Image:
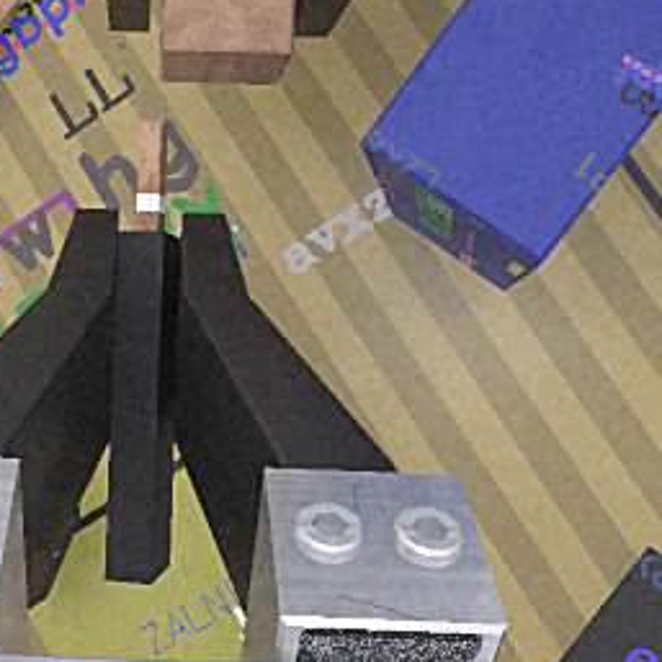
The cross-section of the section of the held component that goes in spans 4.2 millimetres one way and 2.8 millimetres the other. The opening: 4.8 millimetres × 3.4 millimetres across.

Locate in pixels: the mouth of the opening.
(222, 68)
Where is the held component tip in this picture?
(154, 123)
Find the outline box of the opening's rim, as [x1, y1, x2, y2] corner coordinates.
[208, 63, 236, 73]
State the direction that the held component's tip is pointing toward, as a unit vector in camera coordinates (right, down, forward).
[0.04, -1.00, 0.01]
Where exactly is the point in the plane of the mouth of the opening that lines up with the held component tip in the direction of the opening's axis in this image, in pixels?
(156, 65)
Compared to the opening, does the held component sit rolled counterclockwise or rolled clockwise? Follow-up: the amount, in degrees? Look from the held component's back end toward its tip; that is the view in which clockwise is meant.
Hard to tell from this view: somewhere between 15° clockwise and 23° counterclockwise. A closer look or another angle would help.
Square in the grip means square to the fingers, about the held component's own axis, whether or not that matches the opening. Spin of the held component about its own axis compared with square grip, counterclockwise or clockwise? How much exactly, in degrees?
Unclear from this view: somewhere between 9° counterclockwise and 47° counterclockwise. A closer look or another angle would help.
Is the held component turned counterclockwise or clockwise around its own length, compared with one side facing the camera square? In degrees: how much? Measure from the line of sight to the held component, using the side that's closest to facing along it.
Unclear from this view: probably between 0° and 38° counterclockwise. I'd look again from closer, or from another side.
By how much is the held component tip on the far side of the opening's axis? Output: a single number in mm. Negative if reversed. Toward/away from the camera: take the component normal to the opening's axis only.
-0.8
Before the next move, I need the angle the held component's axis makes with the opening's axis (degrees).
0
